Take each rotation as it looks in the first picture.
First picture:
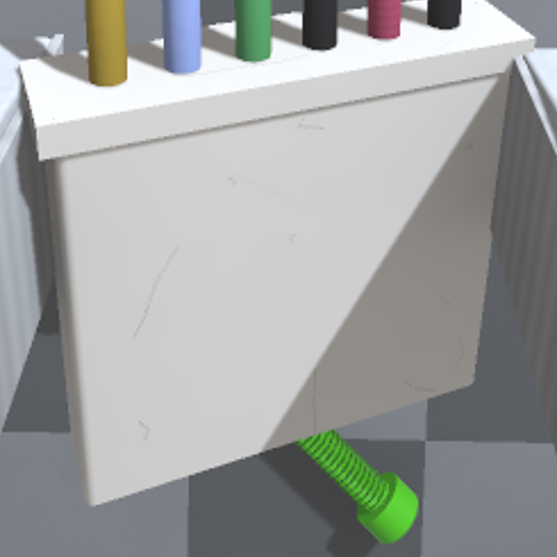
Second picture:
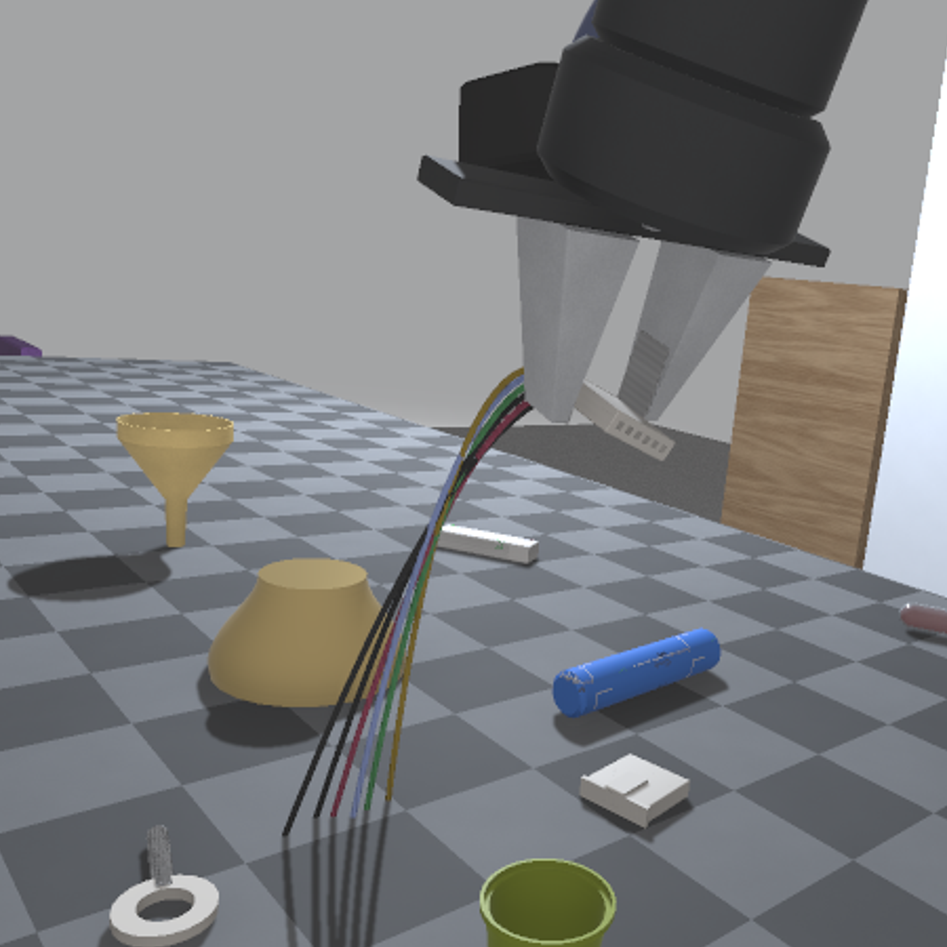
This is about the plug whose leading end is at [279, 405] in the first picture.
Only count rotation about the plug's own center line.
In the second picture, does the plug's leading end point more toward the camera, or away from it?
toward
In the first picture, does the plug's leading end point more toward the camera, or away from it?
away
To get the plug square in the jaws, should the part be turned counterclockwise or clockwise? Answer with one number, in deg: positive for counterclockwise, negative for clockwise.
-22
